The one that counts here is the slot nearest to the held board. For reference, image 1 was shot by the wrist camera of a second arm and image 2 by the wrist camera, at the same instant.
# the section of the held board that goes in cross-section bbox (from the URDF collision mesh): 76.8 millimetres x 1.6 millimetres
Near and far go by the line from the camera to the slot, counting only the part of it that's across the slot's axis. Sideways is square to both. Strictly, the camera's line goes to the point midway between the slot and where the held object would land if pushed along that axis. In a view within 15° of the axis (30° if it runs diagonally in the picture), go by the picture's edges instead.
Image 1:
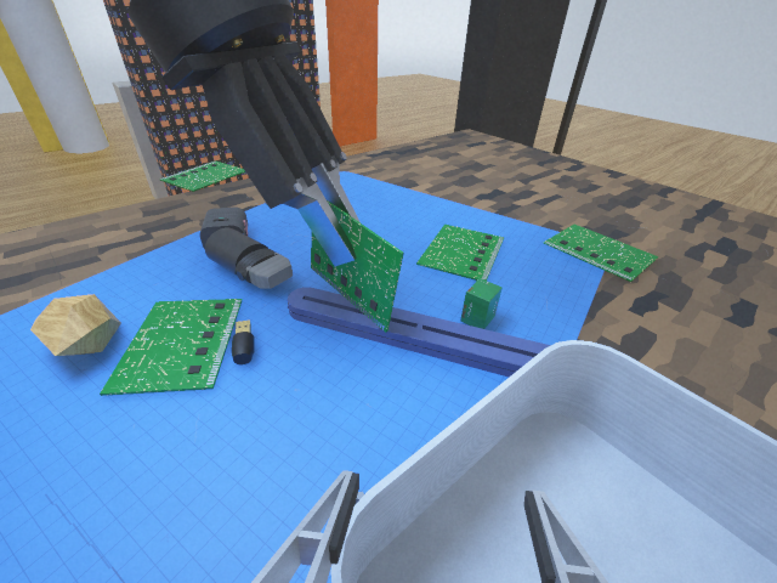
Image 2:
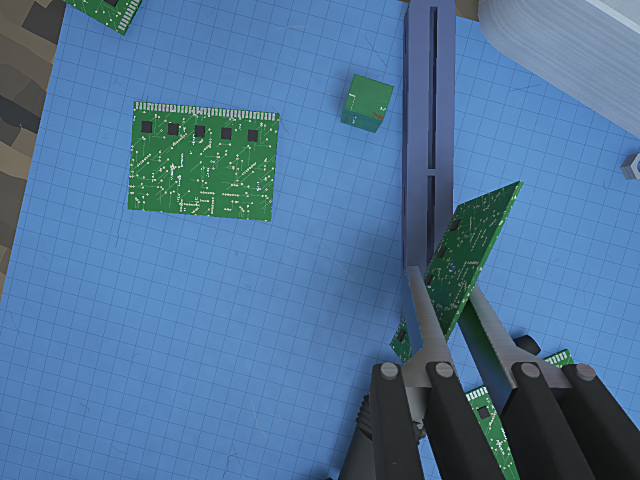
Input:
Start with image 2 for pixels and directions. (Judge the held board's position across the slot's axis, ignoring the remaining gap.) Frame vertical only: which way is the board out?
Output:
Toward the bottom
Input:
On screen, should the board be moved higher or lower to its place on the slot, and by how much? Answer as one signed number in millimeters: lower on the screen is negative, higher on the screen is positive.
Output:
+10.5 mm
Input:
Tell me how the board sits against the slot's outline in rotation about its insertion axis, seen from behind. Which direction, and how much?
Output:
Clockwise, 27 degrees
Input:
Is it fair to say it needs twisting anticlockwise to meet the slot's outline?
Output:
Yes
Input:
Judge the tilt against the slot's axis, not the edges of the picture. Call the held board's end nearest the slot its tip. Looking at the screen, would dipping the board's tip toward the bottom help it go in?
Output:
No
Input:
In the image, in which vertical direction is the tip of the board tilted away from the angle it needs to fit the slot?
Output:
Down
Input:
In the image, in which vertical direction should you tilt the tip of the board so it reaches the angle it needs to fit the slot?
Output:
Up
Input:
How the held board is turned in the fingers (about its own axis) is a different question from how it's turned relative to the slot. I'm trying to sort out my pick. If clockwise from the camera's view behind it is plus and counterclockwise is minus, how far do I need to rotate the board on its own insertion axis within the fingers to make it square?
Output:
-27°
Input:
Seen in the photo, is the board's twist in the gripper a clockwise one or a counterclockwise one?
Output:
It's a clockwise twist.
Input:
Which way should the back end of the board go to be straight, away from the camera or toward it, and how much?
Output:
Away from the camera, 3 degrees.
